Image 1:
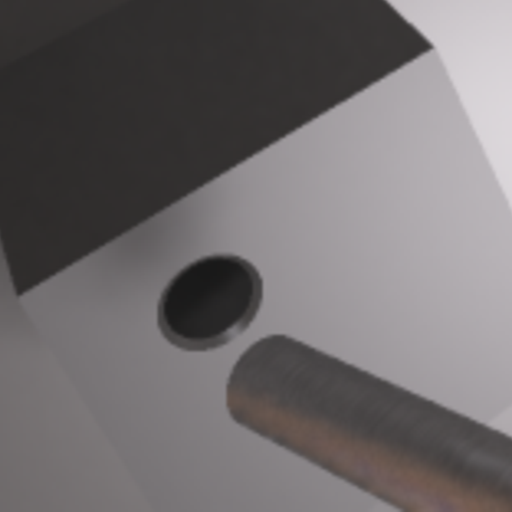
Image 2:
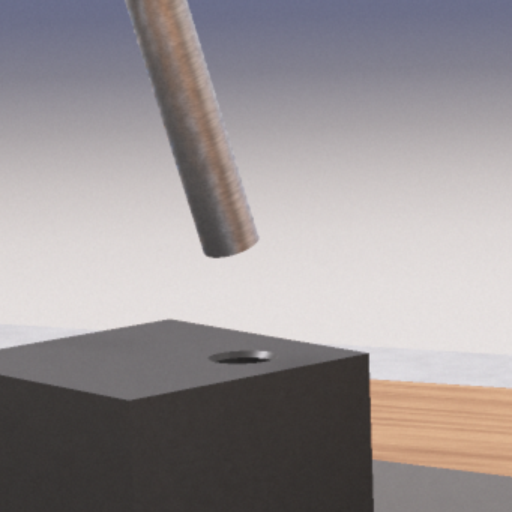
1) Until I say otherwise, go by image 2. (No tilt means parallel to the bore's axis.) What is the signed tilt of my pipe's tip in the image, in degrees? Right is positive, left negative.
14°

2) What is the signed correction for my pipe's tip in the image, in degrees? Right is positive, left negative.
-14°

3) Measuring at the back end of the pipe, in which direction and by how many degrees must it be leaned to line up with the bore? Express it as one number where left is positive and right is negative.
-14°

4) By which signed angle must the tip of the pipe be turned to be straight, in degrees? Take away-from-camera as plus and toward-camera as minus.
-13°

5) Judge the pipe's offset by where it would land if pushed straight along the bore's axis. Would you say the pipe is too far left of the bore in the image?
Yes
